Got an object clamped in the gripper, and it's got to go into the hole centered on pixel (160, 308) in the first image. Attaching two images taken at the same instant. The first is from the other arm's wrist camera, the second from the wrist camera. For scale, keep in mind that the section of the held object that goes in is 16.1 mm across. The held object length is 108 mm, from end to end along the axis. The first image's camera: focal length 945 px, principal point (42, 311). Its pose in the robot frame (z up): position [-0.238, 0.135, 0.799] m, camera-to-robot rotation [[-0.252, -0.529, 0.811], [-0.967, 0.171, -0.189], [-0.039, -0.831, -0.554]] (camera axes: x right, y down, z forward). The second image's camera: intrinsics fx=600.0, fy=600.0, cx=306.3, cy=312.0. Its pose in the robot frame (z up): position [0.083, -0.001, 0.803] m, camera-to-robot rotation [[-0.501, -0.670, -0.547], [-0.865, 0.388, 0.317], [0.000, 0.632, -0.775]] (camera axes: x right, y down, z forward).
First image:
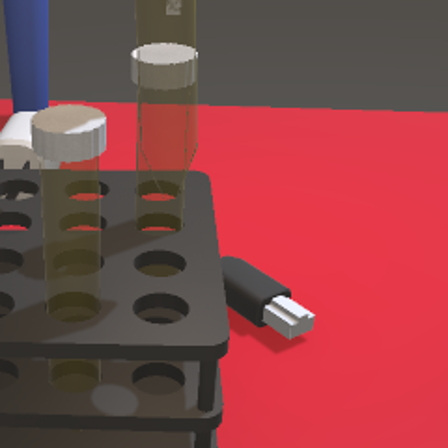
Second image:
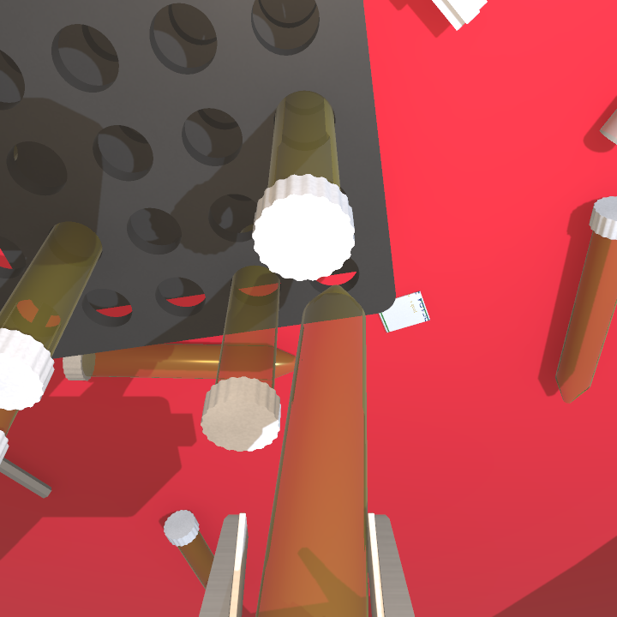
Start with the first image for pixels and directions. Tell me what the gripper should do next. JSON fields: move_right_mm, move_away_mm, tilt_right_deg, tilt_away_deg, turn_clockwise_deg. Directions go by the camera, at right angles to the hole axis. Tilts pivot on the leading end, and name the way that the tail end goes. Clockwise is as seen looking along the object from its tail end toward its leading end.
{"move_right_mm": -1.4, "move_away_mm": -15.4, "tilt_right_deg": 3, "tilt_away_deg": -7, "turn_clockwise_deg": 0}
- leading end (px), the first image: (170, 196)
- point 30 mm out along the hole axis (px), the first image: (164, 218)
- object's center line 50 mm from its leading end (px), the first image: (165, 21)
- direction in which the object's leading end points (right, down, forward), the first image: [0.08, 0.90, 0.44]
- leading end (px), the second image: (336, 291)
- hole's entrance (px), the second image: (333, 274)
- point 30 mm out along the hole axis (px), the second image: (337, 335)
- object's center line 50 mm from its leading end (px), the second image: (326, 416)
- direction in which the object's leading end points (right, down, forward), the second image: [0.08, -0.54, 0.84]
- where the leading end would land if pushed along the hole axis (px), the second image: (332, 234)
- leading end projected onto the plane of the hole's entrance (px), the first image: (166, 280)
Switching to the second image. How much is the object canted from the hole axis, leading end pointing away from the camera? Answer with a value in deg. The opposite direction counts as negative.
7
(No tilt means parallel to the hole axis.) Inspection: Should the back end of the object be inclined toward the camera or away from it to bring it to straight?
The back end should be inclined 7° away from the camera.
